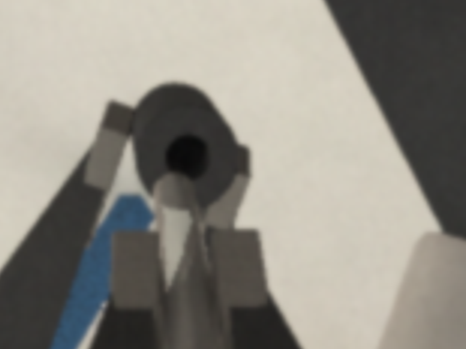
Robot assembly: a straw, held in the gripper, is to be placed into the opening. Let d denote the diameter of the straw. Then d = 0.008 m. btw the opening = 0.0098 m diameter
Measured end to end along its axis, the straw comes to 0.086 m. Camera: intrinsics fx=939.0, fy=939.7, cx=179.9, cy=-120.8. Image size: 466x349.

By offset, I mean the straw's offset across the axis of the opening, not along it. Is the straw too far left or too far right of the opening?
left
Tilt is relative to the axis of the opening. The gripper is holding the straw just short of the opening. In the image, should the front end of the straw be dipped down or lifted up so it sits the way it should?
down
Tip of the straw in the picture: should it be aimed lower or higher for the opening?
lower
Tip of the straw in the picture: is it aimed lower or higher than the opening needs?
higher
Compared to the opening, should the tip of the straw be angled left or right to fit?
Left.
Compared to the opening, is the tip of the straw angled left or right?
Right.
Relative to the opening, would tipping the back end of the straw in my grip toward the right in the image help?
Yes
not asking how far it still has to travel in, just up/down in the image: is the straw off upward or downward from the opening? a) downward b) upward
a
